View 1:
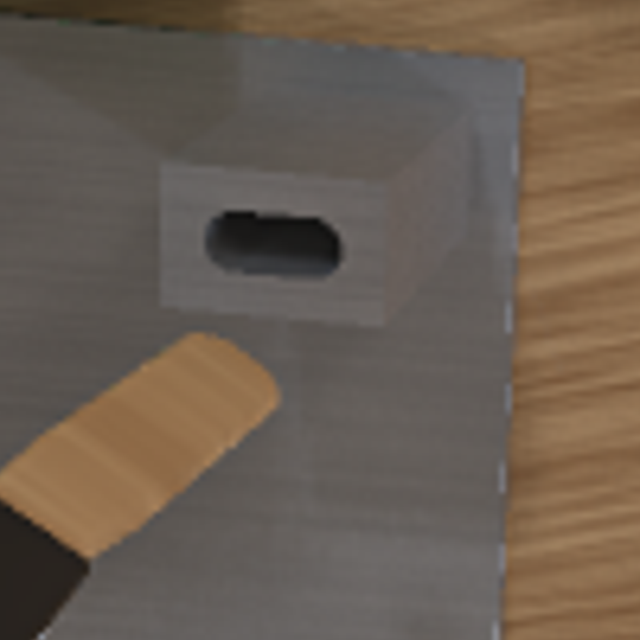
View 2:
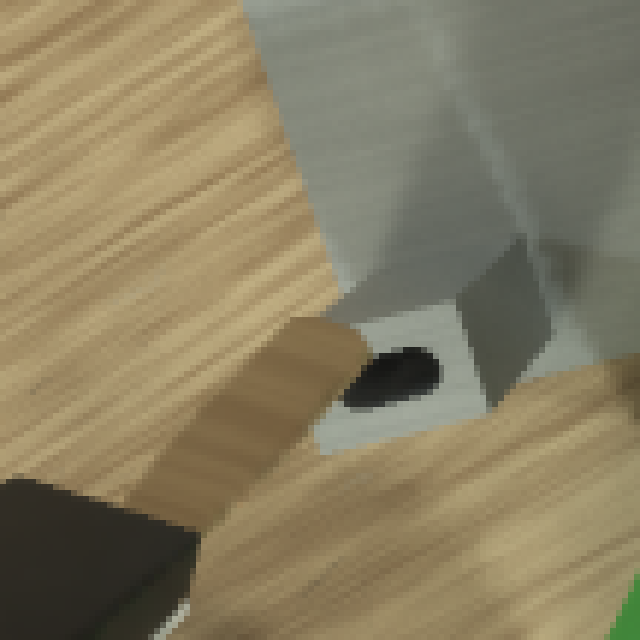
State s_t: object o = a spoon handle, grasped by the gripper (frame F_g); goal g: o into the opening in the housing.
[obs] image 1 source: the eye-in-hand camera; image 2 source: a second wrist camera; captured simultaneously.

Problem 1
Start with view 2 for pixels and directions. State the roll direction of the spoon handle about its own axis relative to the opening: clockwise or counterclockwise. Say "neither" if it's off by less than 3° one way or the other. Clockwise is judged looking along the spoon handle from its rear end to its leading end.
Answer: clockwise
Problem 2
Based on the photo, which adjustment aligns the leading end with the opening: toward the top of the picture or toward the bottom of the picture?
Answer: down
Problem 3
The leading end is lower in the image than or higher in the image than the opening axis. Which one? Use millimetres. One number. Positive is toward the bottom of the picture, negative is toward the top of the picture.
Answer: -8.5
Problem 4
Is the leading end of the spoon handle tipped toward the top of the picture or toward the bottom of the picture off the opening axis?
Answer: up
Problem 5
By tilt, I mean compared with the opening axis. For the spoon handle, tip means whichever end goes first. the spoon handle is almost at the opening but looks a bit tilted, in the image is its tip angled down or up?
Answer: its tip is angled up.
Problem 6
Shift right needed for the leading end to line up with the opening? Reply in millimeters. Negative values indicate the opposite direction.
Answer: 2.3
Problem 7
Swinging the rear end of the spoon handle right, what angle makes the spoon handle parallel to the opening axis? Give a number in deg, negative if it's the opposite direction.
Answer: -1
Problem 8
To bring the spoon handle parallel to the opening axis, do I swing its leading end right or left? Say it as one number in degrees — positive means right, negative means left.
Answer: 1
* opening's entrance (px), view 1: (273, 245)
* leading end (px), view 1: (241, 363)
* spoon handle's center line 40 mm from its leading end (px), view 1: (91, 480)
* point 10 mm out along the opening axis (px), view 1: (243, 271)
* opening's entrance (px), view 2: (387, 378)
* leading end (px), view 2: (336, 331)
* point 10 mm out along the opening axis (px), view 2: (363, 402)
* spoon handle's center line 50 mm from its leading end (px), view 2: (186, 494)
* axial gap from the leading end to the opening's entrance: 10.5 mm
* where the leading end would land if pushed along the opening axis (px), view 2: (362, 309)
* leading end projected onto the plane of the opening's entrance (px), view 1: (273, 332)
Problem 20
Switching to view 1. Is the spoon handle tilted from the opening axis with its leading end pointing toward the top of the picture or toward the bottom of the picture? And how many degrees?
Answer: down, 3°
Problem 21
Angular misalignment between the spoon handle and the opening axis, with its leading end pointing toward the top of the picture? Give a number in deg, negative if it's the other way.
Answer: -3
